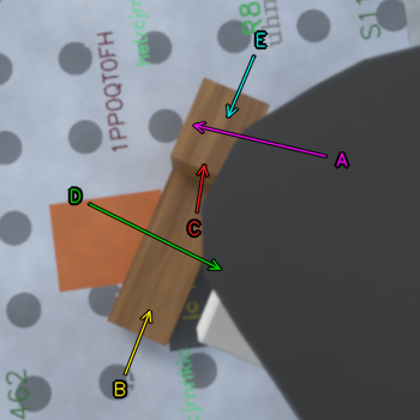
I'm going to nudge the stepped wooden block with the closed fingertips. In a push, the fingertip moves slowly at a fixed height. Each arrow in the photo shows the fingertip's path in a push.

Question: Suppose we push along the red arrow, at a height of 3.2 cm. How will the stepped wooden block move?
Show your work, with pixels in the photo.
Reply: The push goes from (196, 211) to (204, 165).
In the photo, it goes mostly up.
The center of mass is at (199, 184).
The push's line passes through the center of mass.
Pushing up, through the center of mass, slides it with almost no turn.
Answer: It slides along with almost no turn.
